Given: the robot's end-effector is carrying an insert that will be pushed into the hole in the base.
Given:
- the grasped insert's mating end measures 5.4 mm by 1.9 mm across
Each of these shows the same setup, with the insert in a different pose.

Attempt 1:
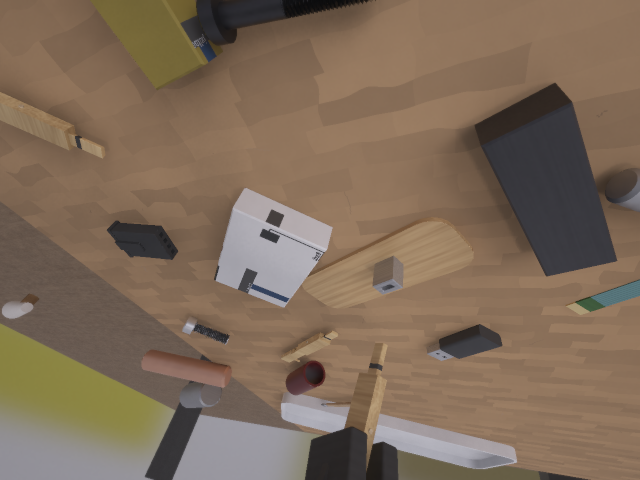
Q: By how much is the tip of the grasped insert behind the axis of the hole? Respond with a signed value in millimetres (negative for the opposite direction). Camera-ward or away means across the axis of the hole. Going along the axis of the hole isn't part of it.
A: +2.5
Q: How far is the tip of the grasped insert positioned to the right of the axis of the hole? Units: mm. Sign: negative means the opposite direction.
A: -1.2
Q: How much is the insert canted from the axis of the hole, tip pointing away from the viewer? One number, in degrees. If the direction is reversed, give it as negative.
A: -6
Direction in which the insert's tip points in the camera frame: [0.35, -0.77, 0.53]

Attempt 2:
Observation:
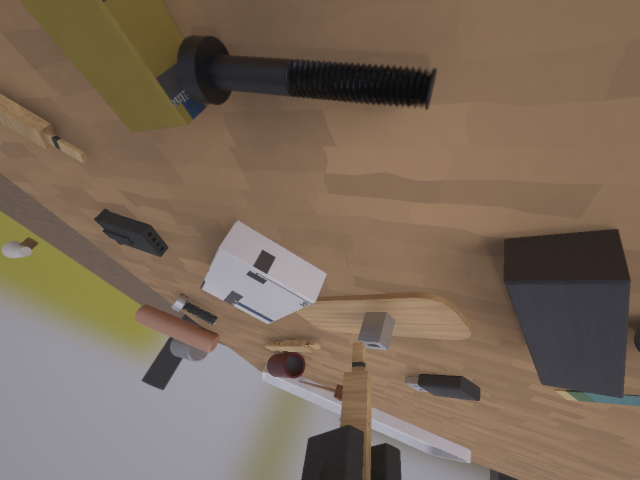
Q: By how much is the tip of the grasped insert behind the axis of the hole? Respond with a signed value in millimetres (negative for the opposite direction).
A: -2.3
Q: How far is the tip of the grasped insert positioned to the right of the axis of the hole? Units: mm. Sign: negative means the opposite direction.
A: -5.3
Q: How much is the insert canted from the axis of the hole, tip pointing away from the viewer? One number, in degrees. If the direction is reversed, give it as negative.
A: +10
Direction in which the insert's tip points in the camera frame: [0.13, -0.70, 0.71]

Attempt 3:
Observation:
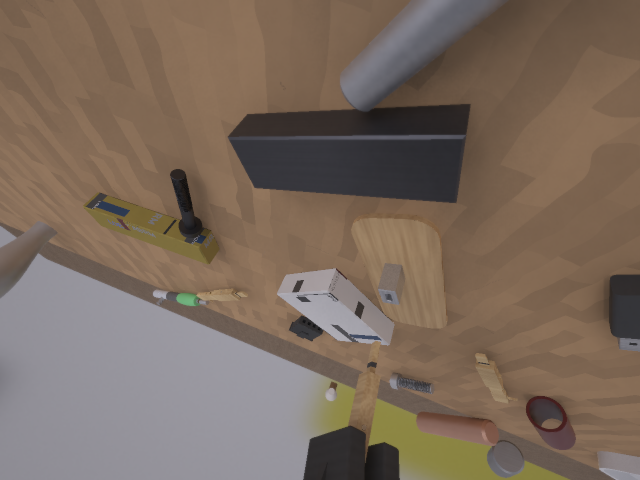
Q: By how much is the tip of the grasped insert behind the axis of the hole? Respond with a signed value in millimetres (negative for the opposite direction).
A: +3.1
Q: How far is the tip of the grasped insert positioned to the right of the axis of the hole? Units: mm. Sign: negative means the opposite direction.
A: -0.3
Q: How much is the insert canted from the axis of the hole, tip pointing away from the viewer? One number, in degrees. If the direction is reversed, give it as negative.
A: +1
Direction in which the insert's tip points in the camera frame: [0.30, -0.77, 0.56]

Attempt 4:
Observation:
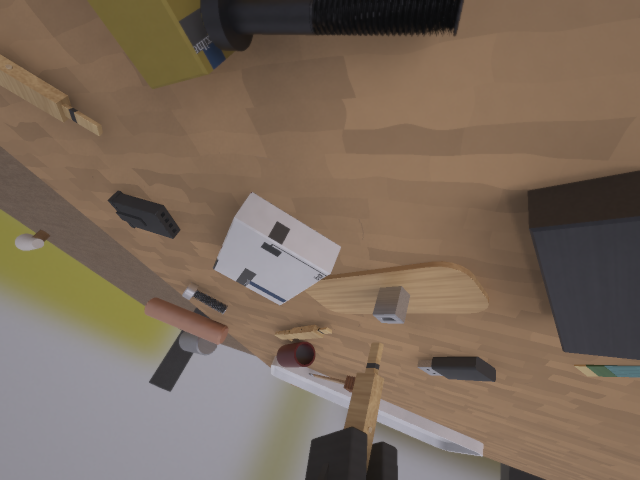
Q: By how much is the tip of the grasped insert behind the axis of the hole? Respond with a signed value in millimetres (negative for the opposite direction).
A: +0.1
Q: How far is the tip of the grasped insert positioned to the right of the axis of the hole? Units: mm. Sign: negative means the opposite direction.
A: -1.8
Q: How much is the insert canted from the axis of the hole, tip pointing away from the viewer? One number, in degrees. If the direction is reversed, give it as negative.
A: +2
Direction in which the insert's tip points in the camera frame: [0.31, -0.76, 0.57]

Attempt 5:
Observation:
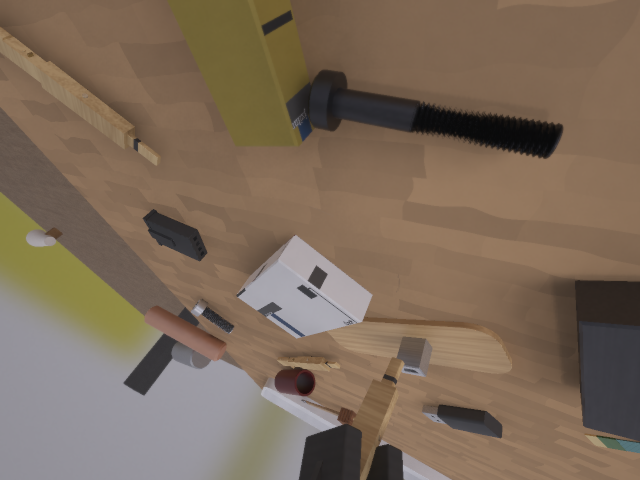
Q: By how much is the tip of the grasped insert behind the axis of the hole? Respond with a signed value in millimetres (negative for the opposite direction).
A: -8.3
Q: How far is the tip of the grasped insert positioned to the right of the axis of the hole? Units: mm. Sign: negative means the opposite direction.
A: -5.5
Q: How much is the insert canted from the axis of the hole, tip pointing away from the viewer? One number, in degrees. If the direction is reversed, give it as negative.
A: +8
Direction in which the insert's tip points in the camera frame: [0.52, -0.57, 0.63]

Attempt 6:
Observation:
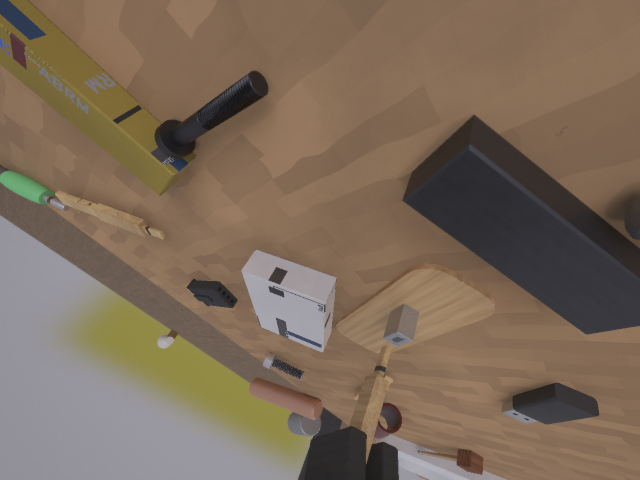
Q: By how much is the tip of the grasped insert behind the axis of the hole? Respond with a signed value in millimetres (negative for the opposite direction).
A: -1.7
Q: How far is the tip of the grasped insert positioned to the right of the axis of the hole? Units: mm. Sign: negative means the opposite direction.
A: -3.2
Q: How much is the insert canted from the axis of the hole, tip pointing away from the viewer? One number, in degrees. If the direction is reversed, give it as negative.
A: -3
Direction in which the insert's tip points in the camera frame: [0.40, -0.74, 0.54]

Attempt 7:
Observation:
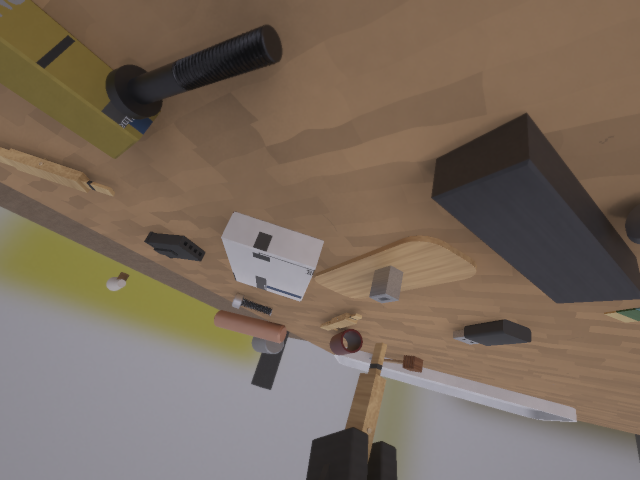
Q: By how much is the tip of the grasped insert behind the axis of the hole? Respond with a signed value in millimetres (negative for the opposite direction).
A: -3.3
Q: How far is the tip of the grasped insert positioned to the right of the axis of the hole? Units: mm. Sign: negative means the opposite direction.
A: +2.1
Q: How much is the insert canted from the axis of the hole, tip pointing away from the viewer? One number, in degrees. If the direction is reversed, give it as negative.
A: +7
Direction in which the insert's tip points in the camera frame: [0.35, -0.77, 0.53]

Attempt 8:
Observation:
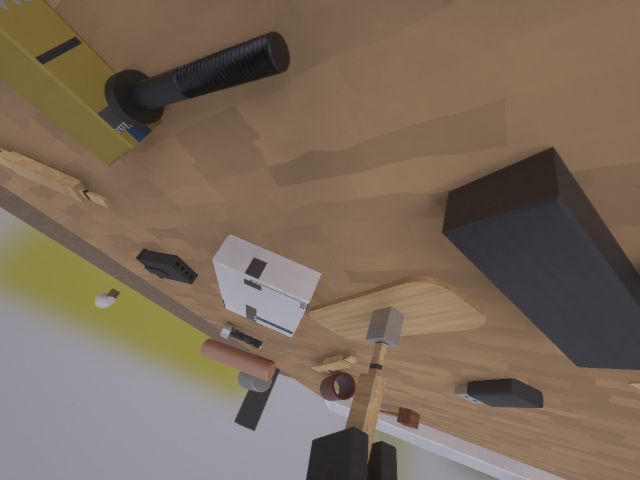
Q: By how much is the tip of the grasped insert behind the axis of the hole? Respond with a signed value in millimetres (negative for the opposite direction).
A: 0.0
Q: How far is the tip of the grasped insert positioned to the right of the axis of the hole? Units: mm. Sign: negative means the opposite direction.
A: 0.0
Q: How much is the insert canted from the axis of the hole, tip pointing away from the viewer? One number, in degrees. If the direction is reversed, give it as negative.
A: 0
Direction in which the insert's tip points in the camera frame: [0.35, -0.77, 0.53]
